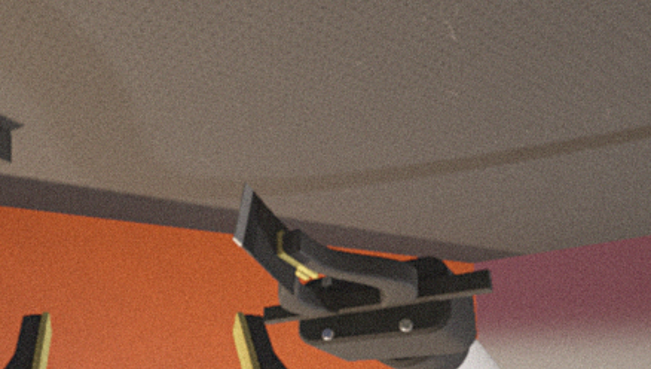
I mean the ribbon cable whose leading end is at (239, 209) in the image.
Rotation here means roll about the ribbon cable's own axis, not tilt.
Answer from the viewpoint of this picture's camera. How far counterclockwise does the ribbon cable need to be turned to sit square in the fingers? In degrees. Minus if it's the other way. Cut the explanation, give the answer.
-3

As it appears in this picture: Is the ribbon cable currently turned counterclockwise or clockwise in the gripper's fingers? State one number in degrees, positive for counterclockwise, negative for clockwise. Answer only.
+3
